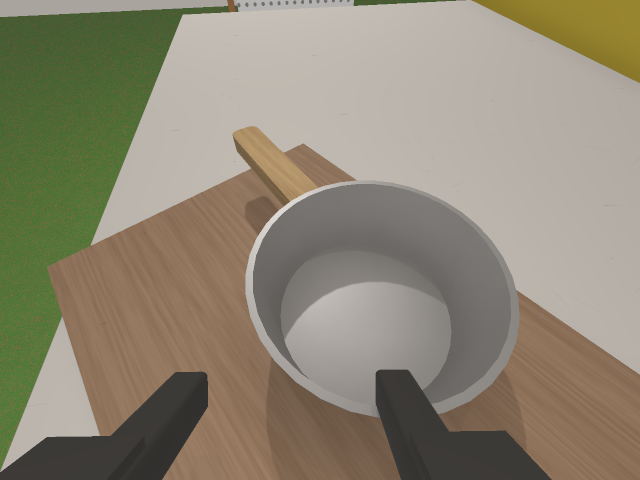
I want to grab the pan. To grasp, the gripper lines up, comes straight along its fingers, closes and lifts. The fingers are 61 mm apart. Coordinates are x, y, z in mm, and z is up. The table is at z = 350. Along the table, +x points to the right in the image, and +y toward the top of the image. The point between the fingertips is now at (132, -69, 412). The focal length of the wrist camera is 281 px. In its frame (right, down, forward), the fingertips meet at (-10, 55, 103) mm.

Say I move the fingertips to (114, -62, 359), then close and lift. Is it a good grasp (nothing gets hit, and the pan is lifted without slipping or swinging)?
No
